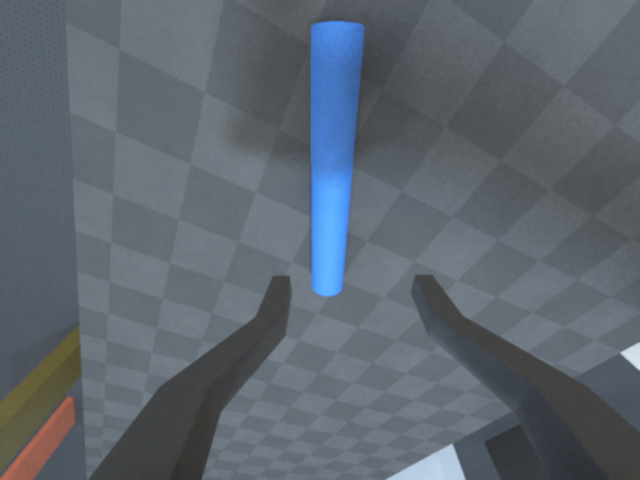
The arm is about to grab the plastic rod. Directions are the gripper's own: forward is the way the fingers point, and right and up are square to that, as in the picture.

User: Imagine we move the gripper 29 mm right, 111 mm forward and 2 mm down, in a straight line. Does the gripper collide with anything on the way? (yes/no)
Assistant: yes

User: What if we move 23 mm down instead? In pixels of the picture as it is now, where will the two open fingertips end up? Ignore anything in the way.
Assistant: [295, 326] and [402, 326]

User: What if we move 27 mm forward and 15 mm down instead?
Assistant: [299, 271] and [390, 270]

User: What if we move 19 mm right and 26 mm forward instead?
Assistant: [337, 246] and [435, 245]

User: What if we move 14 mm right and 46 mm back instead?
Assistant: [331, 431] and [544, 432]

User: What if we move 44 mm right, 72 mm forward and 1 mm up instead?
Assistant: [374, 203] and [448, 202]

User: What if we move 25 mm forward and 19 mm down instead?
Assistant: [300, 280] and [390, 279]

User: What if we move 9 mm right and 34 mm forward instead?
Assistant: [316, 238] and [409, 237]

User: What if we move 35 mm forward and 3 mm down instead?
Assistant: [299, 242] and [390, 241]
